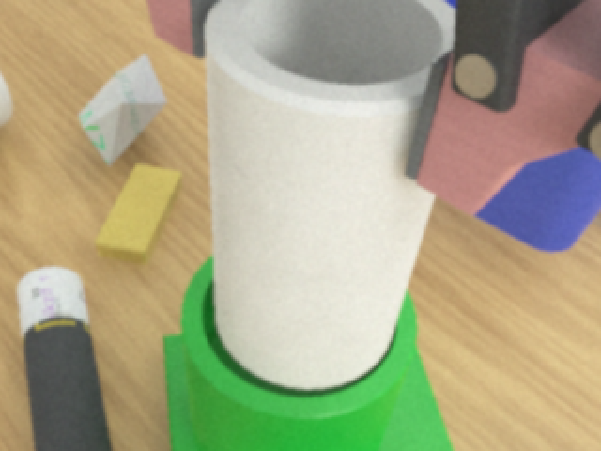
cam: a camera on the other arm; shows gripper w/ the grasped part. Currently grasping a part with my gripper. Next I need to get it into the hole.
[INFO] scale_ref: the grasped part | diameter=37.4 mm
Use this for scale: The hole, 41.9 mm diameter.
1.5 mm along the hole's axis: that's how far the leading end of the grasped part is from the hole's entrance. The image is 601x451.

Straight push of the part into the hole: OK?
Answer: Yes. It's lined up and straight, so push it straight in.
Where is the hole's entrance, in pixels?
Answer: (300, 311)
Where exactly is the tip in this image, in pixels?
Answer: (304, 311)
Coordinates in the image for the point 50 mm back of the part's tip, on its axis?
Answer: (330, 114)
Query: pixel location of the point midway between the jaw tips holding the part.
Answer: (331, 90)
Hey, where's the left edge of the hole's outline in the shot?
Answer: (203, 299)
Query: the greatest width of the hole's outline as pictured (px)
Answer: 197 px
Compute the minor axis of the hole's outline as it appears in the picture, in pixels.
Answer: 156 px
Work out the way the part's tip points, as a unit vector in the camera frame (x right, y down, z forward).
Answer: [-0.06, 0.63, 0.77]
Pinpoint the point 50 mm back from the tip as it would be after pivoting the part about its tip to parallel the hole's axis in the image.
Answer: (330, 113)
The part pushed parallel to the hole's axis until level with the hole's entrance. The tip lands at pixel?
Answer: (304, 315)
